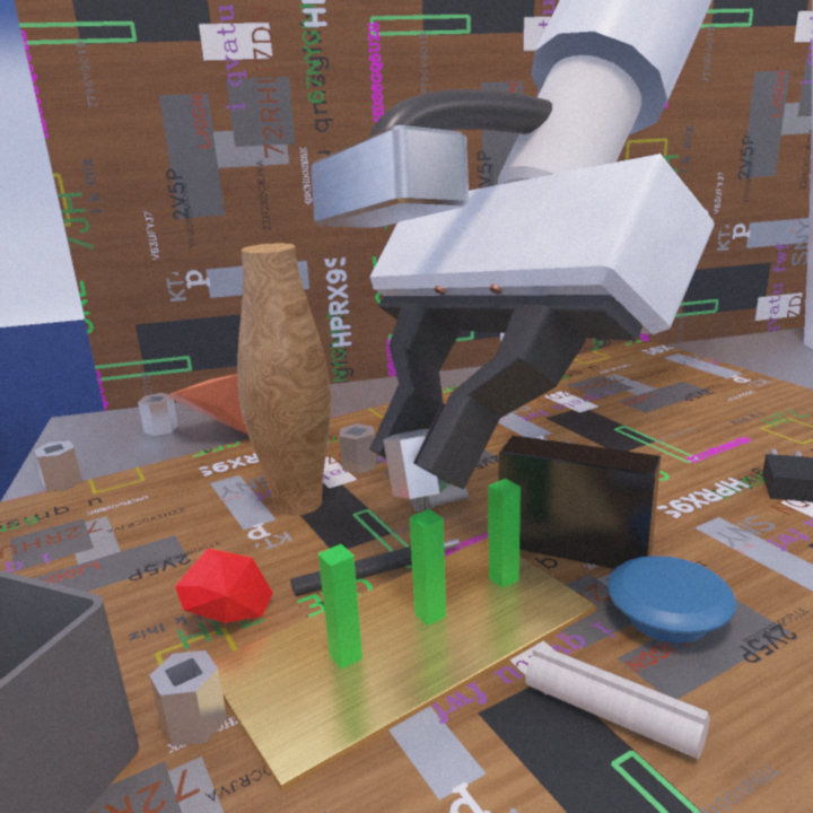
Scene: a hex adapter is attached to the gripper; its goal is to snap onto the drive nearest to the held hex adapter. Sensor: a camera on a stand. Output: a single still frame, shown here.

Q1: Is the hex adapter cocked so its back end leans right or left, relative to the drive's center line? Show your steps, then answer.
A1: Leading end at [421, 491]
20 mm back along its center line: [413, 439]
If it were straight, that would be at [419, 443]
The difference has a component of 6.3 px left
At about 2.69 px/mm, that's 6.3 / 2.69 = 2.3 mm
Its back end leans asin(2.3 / 20) = 7° that way, so its leading end points right
Final answer: left
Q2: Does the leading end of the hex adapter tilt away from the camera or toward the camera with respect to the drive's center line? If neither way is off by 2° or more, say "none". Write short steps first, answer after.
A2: If it were straight, the hex adapter would be seen about 61° from end-on
It's seen about 77° from end-on
Its back end leans 77 - 61 = 16° away from the camera, so its leading end points toward the camera
Final answer: toward
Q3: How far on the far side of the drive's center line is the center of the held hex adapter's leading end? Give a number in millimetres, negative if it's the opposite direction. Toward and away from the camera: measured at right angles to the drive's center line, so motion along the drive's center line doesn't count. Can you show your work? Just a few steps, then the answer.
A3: Leading end at [421, 491], drive at [426, 518]
Gap along the axis ≈ 8.6 mm
Pushed straight on, it lands at [422, 511]
Its miss has a component of 7.1 px away from the camera
Scale that way ≈ 1.35 px/mm
Offset = 7.1 / 1.35 = 5.3 mm
Final answer: 5.3
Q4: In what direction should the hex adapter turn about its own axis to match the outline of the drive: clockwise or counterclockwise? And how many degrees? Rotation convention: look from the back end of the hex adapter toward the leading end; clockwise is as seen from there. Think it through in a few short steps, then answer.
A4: Across its leading end, its midline runs from [394, 496] to [448, 486]
Matched to the drive, that would run from [398, 498] to [443, 484]
So it's rolled about 27° clockwise
Final answer: counterclockwise, 27°
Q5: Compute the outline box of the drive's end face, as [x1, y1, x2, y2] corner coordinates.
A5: [408, 509, 444, 527]
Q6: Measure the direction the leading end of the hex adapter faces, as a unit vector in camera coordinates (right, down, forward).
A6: [0.16, 0.98, 0.11]
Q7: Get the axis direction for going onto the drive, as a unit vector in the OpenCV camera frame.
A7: [0.04, 0.92, 0.38]
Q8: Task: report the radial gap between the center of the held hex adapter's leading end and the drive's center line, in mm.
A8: 5.4 mm
